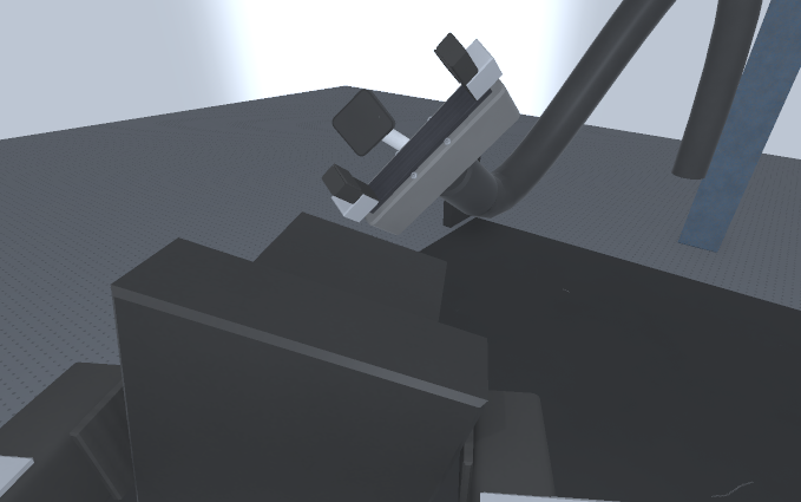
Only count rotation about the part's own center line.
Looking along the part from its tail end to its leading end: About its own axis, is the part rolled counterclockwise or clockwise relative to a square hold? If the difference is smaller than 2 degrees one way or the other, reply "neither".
Clockwise

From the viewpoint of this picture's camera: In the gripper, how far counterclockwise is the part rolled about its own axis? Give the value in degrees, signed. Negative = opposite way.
-17

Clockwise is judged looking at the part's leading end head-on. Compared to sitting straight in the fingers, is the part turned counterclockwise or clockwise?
Counterclockwise

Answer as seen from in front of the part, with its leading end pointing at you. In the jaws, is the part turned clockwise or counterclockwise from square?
Counterclockwise
